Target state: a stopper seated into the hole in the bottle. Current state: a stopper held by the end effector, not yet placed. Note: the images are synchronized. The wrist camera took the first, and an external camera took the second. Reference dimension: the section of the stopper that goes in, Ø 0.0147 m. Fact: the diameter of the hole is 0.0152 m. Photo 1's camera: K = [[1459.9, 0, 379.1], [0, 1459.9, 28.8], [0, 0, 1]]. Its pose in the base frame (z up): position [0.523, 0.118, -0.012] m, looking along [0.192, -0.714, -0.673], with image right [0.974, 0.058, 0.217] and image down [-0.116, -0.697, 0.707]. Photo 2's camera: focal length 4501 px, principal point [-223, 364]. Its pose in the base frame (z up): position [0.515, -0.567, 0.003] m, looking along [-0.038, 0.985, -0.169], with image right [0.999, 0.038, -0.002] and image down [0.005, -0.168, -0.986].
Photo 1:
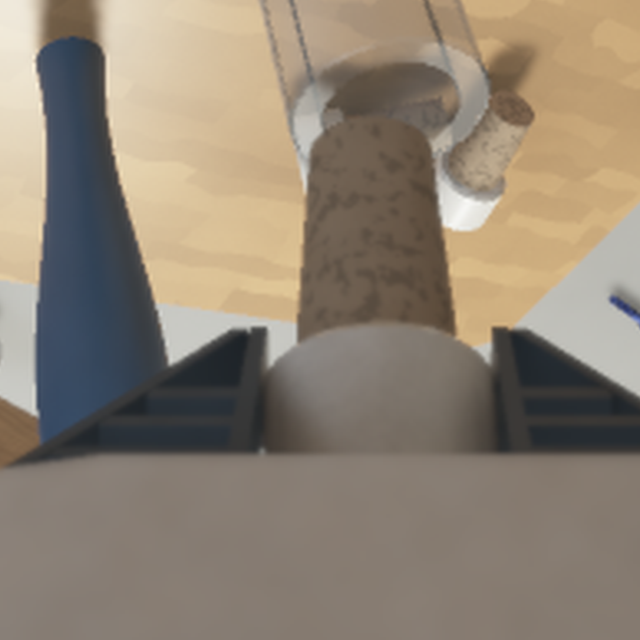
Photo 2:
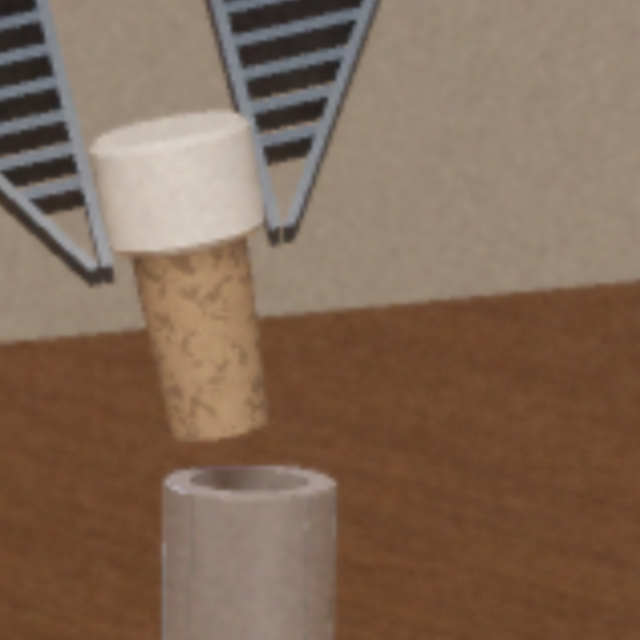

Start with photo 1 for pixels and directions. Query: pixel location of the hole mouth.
[391, 111]
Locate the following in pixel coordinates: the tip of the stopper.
[370, 155]
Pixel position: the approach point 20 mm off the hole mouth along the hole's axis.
[437, 265]
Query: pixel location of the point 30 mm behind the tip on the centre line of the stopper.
[380, 427]
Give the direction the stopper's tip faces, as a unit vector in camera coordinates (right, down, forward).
[-0.03, -0.74, 0.67]
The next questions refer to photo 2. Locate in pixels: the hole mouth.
[249, 480]
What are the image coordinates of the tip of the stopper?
[220, 427]
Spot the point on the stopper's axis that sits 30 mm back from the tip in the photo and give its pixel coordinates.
[180, 200]
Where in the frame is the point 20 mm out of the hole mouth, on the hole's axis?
[252, 326]
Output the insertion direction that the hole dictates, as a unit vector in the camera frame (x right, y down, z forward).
[0.00, 0.99, 0.17]
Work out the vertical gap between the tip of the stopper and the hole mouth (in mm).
6.7 mm
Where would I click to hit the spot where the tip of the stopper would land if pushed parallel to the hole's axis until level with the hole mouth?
[219, 478]
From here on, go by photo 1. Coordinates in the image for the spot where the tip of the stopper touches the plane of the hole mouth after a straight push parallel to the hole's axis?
[357, 106]
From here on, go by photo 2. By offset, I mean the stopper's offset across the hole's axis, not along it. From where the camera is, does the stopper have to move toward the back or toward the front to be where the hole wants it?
front
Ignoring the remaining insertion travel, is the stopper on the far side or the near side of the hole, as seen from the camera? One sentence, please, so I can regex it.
It is on the far side.
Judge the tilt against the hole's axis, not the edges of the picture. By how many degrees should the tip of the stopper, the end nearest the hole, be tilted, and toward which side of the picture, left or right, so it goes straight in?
10.5° to the left
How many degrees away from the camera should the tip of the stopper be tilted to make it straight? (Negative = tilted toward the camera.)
-2.7°
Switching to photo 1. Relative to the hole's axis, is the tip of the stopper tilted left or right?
Right
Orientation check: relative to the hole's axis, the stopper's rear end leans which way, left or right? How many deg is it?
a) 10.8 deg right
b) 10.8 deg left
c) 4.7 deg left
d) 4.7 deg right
b
